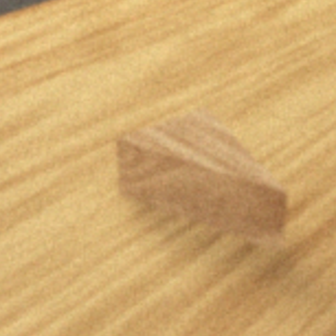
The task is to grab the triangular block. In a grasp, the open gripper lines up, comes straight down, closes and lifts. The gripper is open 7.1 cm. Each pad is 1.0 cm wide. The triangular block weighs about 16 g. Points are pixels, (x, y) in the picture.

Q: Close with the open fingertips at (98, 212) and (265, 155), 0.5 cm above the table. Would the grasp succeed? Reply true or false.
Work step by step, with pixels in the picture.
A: Way in: clear.
The fingers overlap it by 1.8 cm from their tips.
Width at the pads: 3.3 cm
Once gripped, the pads press on it about 20° from head-on.
Weight: about 16 g
Center of mass: (199, 172), 0.6 cm horizontally from the middle of where it's gripped
The pads can hold that.
Answer: true
